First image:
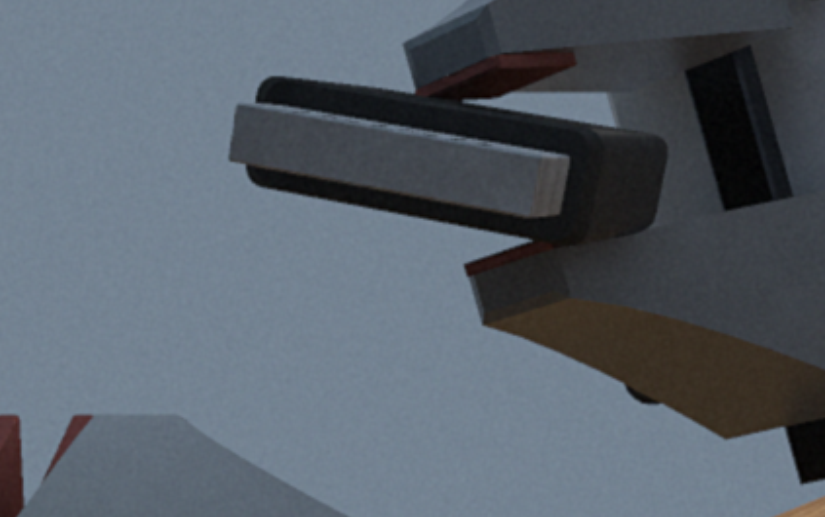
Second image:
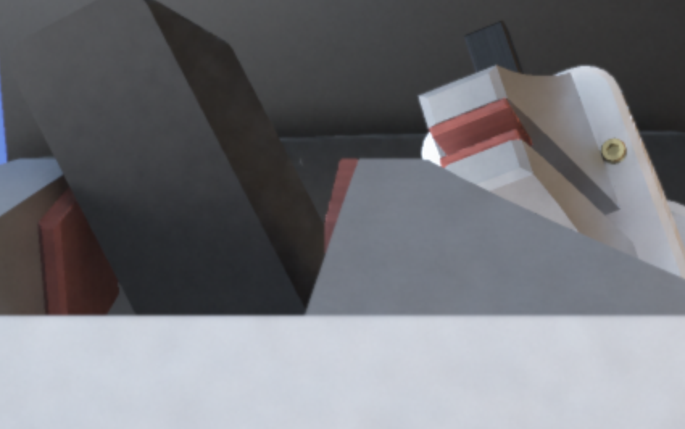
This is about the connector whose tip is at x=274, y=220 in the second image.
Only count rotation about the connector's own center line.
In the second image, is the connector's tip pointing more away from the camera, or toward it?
Away

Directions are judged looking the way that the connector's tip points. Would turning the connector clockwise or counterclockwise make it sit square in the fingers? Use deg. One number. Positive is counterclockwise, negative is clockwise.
-28
